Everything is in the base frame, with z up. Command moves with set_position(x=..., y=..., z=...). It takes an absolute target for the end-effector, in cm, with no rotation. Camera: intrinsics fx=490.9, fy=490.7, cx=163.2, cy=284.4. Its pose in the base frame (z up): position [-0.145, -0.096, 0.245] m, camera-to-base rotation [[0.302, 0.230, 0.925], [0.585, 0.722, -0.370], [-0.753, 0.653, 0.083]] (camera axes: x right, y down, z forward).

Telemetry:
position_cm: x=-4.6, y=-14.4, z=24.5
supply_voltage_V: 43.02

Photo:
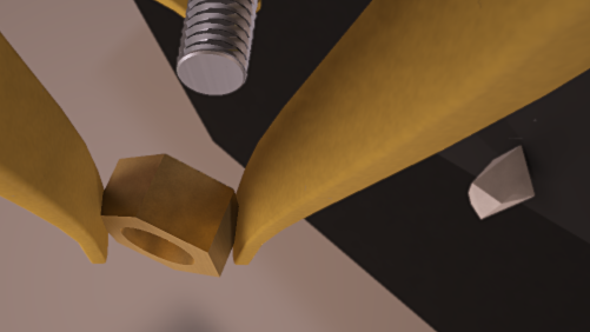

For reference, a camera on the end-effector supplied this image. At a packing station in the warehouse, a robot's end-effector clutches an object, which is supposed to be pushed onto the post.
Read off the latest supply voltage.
43.02 V
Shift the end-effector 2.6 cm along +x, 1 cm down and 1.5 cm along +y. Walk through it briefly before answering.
Now at x=-4.6, y=-14.4, z=24.5
Move by x=2.6, y=1.5, z=-1.0
x: -4.6 + 2.6 = -2.0
y: -14.4 + 1.5 = -12.9
z: 24.5 - 1.0 = 23.5
So: set_position(x=-2.0, y=-12.9, z=23.5)
